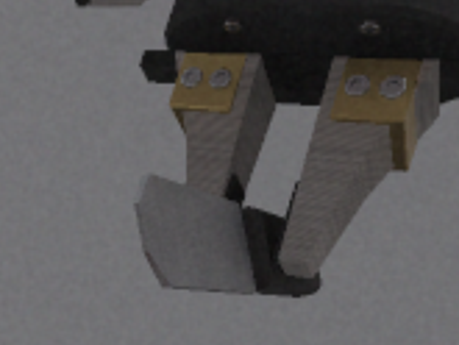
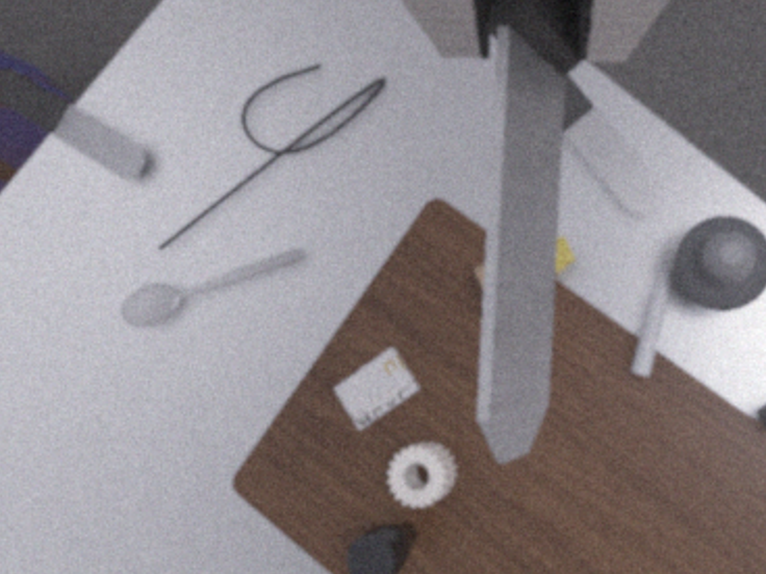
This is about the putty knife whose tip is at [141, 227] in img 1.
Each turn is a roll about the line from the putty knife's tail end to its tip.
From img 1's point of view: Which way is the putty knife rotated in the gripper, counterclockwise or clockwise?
counterclockwise
